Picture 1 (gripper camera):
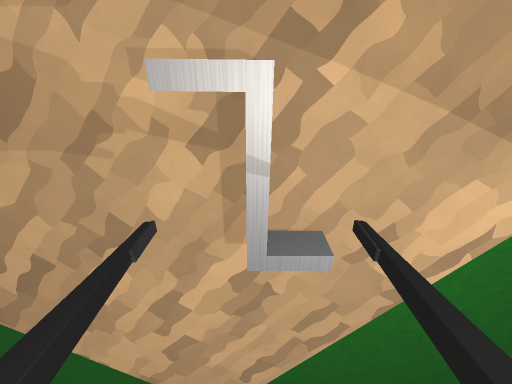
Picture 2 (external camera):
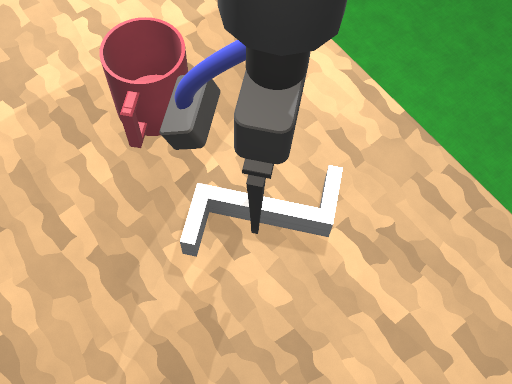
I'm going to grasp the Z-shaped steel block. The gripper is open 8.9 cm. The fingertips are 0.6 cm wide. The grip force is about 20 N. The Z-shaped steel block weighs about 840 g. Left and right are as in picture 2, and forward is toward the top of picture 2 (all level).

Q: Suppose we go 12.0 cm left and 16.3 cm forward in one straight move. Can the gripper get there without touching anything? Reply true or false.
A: false
